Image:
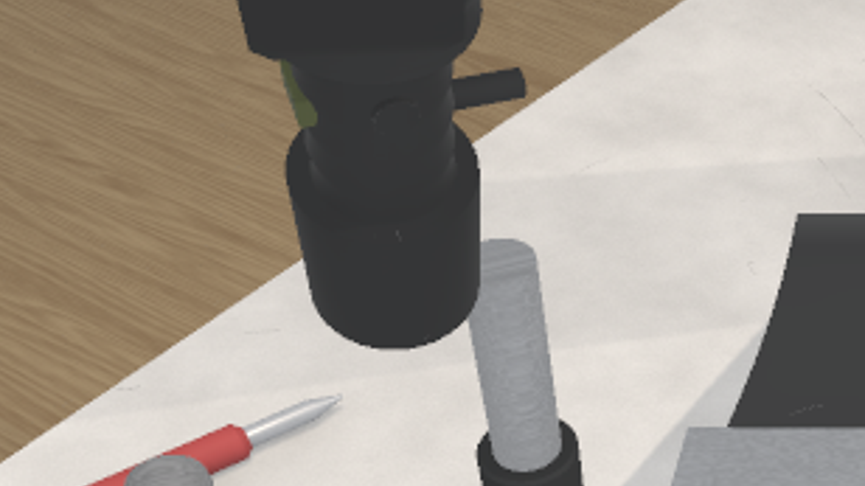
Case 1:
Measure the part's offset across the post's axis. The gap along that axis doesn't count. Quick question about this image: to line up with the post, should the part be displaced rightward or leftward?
It should be displaced rightward.

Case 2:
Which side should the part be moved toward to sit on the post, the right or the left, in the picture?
right

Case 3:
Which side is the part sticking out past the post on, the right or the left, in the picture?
left

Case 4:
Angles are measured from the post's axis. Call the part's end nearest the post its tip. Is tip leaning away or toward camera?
away

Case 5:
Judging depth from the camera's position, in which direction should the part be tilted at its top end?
Away from the camera's position

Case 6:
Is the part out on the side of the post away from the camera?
No

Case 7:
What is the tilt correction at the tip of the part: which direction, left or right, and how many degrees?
Right, 5°
